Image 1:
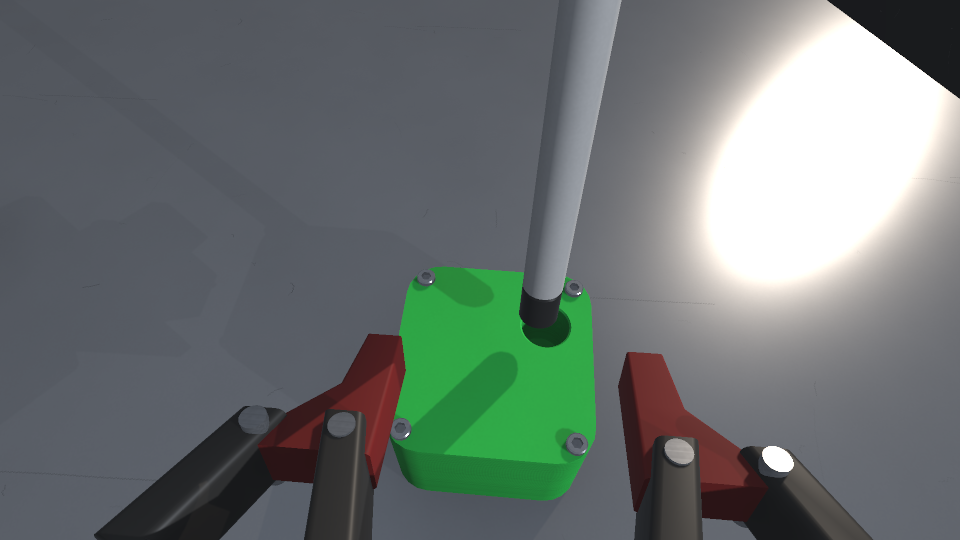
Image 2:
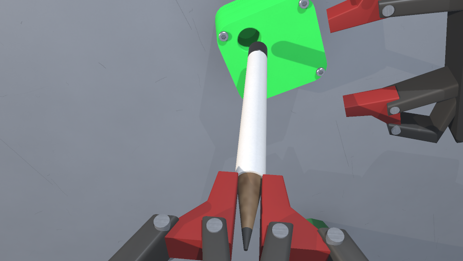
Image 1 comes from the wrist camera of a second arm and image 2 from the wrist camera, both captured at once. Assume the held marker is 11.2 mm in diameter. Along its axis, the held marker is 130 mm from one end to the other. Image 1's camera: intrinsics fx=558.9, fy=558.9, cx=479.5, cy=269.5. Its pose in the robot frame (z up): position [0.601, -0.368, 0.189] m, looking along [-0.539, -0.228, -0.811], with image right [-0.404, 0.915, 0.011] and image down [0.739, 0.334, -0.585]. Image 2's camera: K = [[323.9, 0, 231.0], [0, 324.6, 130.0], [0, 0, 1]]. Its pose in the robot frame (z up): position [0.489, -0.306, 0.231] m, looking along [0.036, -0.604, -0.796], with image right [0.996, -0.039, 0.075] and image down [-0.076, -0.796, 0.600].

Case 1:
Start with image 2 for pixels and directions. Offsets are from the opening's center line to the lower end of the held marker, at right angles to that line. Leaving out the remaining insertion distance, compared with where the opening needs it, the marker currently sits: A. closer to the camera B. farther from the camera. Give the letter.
B
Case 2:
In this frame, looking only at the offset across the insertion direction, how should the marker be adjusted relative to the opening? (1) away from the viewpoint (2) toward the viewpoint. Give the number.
2
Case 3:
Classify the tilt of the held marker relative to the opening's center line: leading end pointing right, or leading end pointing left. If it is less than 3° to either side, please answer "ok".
Right
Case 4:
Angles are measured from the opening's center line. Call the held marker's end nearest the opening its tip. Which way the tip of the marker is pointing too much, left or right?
It points too much to the right.
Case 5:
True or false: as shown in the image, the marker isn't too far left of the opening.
True
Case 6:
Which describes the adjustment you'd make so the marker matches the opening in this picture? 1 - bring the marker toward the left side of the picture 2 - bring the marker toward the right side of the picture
1
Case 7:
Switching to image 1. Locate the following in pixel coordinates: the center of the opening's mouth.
(545, 325)
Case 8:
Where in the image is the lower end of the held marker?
(537, 315)
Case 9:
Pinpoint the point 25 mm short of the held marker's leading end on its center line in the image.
(548, 252)
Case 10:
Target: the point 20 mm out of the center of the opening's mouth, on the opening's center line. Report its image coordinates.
(553, 289)
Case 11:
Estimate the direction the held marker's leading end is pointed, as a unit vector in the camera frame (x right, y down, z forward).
[-0.04, 0.71, 0.70]
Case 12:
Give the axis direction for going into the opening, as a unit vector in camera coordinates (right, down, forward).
[-0.01, 0.59, 0.81]
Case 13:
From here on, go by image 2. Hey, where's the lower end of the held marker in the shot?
(258, 49)
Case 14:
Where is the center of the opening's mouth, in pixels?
(249, 40)
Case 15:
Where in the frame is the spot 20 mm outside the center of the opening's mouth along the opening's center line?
(253, 53)
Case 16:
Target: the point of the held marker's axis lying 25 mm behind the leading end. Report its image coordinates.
(256, 70)
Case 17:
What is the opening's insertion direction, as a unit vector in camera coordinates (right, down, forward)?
[-0.07, -0.60, 0.80]
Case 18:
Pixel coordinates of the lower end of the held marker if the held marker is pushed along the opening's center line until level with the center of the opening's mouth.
(255, 43)
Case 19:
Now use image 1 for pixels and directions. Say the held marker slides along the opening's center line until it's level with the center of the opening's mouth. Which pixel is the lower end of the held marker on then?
(534, 332)
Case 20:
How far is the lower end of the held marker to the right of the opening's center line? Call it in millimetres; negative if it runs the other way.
-2.8
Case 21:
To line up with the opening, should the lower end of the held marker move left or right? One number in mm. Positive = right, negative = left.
2.8
